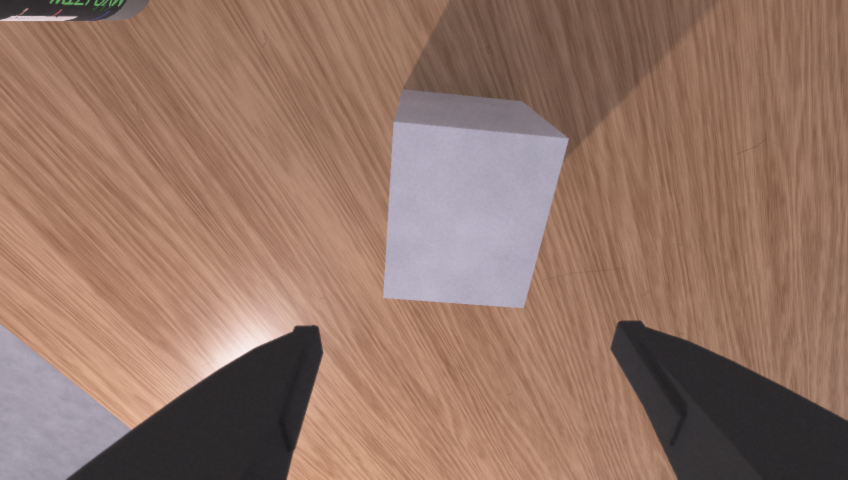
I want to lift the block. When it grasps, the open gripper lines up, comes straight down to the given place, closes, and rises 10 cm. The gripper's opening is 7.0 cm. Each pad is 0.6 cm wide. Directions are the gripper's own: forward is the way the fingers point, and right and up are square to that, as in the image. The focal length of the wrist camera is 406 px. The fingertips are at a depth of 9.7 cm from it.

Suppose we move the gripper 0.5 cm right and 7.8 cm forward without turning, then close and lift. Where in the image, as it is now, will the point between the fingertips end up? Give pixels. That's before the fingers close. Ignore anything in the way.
(461, 205)

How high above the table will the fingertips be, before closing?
4.9 cm

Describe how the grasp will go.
It's held firmly, and lifts cleanly.
